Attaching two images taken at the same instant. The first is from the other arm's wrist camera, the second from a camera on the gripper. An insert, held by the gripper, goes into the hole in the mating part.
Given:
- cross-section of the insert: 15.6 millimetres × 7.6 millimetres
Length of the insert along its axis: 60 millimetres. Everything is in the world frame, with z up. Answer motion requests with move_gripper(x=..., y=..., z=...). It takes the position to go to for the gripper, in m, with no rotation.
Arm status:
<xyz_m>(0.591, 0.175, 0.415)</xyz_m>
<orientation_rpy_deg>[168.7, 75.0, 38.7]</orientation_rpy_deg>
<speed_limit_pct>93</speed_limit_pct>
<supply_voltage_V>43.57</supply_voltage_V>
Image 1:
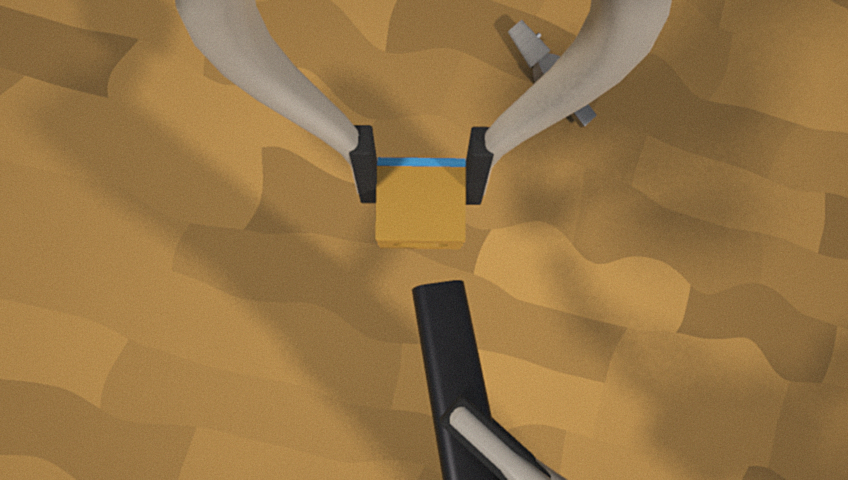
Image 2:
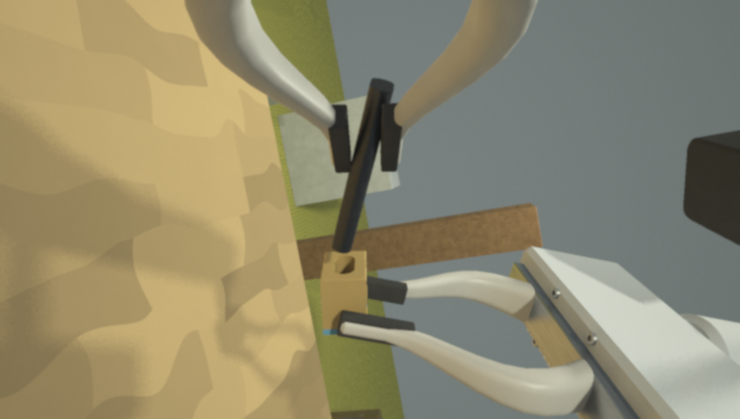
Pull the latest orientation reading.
[168.7, 75.0, 38.7]
